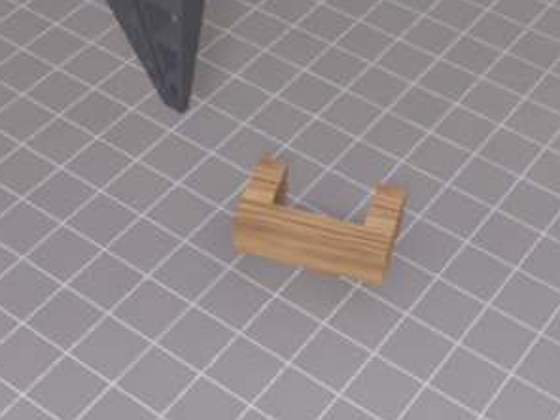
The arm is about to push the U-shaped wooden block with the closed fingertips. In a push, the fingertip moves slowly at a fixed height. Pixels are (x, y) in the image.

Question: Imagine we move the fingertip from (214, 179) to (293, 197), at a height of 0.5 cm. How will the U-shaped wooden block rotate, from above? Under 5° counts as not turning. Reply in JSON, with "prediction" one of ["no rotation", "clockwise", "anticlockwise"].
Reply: {"prediction": "clockwise"}
